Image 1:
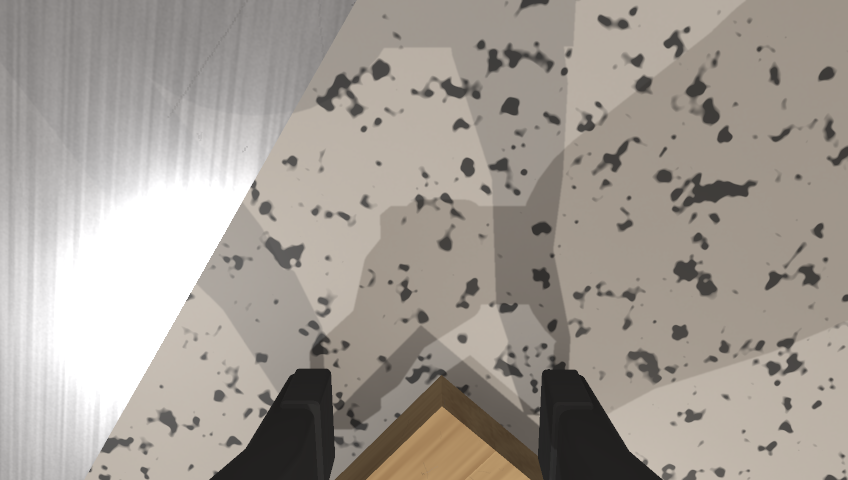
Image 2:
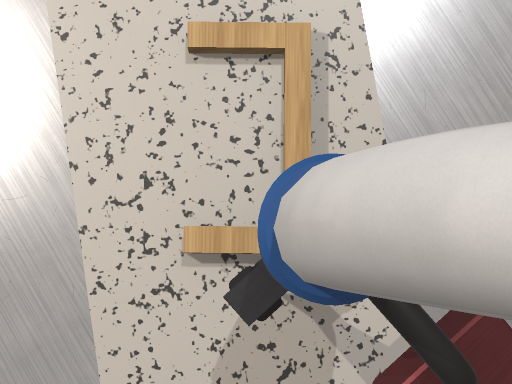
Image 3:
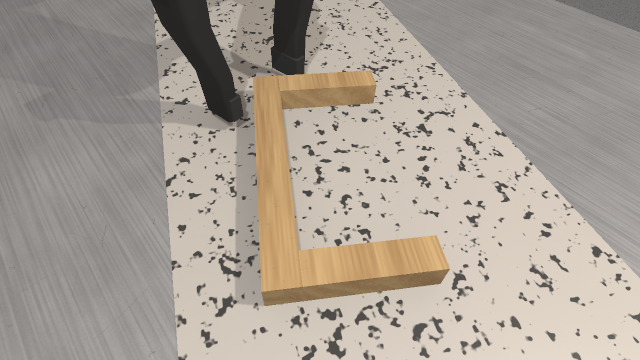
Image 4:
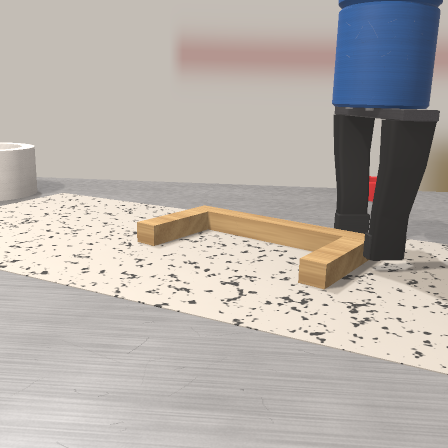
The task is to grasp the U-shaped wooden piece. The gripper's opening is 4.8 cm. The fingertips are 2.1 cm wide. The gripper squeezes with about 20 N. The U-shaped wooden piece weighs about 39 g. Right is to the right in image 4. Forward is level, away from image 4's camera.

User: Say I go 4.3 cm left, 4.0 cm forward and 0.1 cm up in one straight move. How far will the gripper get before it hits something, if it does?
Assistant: About 0.3 cm
